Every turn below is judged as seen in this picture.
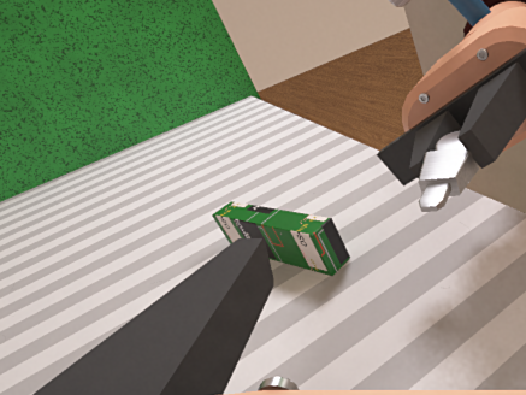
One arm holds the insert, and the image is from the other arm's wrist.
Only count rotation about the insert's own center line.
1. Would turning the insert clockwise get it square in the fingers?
No
